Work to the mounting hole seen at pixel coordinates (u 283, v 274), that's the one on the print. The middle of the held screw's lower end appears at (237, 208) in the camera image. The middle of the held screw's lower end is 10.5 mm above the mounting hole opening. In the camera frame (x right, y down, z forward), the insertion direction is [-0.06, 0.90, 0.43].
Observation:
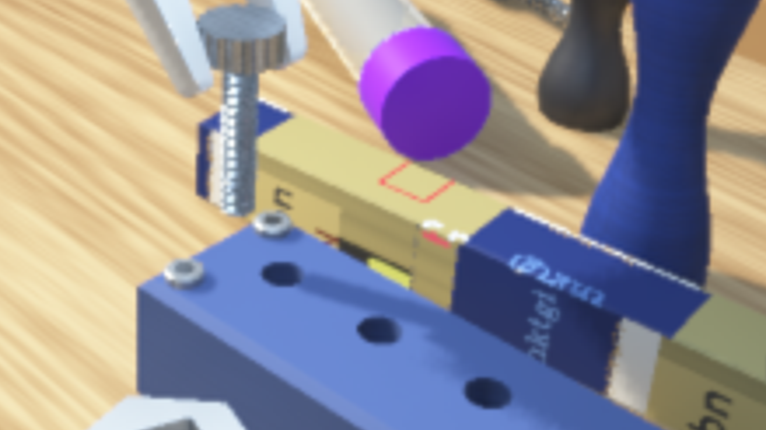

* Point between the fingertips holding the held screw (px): (245, 78)
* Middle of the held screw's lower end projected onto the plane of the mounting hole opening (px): (235, 260)
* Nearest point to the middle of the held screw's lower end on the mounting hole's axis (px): (286, 221)
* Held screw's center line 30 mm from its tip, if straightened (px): (246, 48)
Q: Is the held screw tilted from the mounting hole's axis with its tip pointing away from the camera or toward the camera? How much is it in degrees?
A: Toward, 1°
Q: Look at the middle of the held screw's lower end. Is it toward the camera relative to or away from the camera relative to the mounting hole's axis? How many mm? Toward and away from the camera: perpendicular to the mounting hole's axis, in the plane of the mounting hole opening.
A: Away, 3.1 mm
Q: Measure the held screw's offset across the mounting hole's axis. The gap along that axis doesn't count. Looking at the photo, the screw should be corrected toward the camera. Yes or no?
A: Yes
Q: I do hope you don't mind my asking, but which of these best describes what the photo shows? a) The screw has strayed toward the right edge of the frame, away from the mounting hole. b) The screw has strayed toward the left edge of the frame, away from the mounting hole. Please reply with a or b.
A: b
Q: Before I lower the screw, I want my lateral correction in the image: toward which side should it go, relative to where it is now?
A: The right.
